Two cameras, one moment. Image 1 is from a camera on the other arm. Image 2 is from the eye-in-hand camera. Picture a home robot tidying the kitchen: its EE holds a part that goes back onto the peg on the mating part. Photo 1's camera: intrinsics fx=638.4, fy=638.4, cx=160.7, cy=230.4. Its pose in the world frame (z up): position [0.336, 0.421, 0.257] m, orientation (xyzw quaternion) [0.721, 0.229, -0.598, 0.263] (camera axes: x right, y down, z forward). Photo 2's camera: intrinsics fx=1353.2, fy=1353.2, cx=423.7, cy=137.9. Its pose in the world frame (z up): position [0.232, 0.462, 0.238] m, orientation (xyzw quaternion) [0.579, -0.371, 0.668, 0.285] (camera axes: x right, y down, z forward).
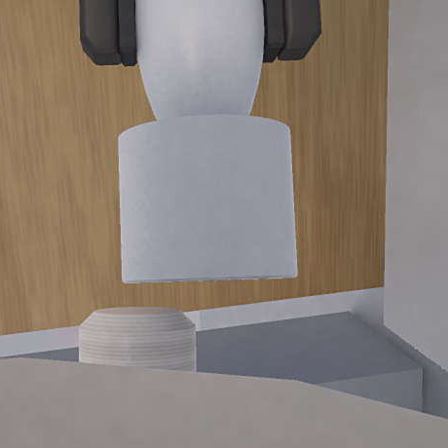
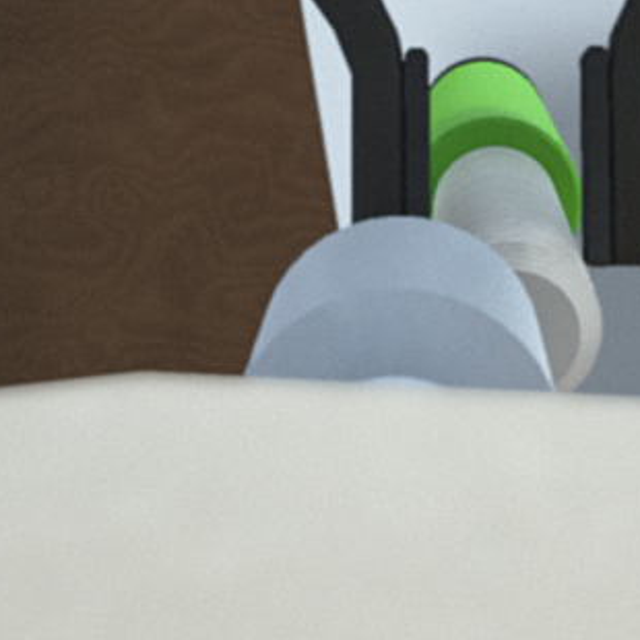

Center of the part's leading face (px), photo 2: [400, 349]
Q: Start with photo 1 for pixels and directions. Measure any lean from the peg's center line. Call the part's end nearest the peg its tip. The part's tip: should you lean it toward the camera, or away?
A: away
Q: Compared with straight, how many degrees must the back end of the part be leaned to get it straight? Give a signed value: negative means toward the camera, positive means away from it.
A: -2.7°
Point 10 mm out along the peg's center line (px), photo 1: [136, 232]
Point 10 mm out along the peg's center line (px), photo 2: [520, 373]
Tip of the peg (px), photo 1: [137, 310]
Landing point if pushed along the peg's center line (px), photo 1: [209, 309]
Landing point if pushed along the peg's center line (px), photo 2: [402, 336]
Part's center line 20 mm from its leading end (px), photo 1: [203, 128]
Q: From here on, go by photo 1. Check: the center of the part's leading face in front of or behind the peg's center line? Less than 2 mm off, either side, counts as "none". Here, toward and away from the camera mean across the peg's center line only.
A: none
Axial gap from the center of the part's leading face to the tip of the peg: 3.7 mm
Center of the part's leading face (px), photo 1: [209, 280]
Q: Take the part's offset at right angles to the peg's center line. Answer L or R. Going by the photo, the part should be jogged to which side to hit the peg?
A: L
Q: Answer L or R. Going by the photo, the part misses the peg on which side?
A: R
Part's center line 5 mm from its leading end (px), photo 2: [399, 372]
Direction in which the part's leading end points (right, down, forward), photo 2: [0.00, -0.20, 0.98]
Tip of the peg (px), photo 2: [514, 335]
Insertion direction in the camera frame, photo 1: [0.01, 1.00, -0.04]
